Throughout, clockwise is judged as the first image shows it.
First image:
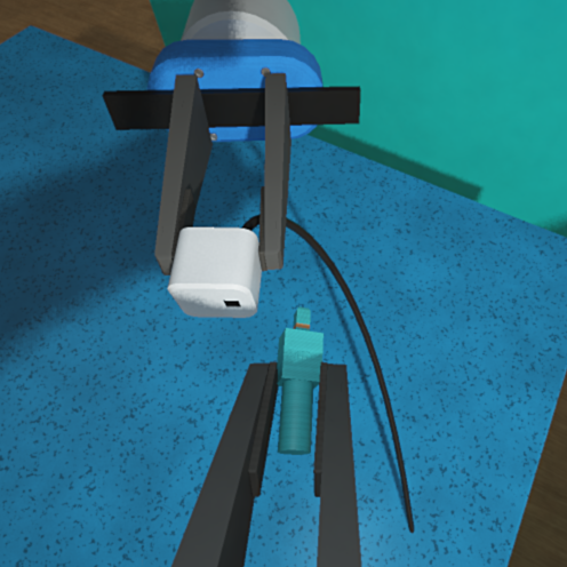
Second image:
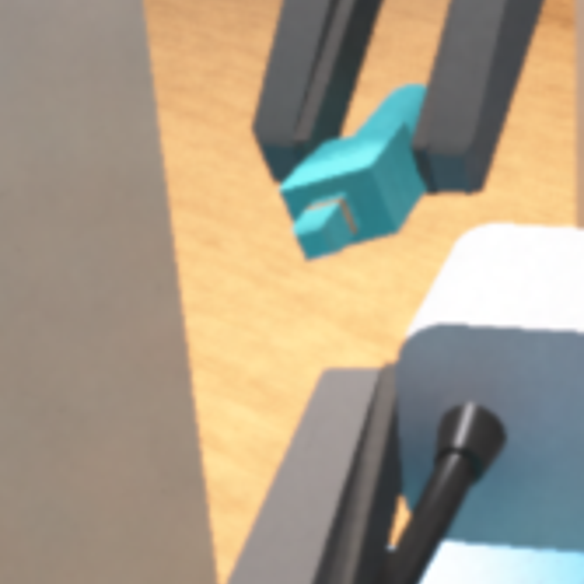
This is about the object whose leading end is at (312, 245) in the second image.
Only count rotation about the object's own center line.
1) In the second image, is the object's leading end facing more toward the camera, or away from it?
toward

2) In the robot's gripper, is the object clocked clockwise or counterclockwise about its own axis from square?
clockwise

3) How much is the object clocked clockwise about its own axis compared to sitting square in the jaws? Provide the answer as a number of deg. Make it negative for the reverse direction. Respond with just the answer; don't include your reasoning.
+19
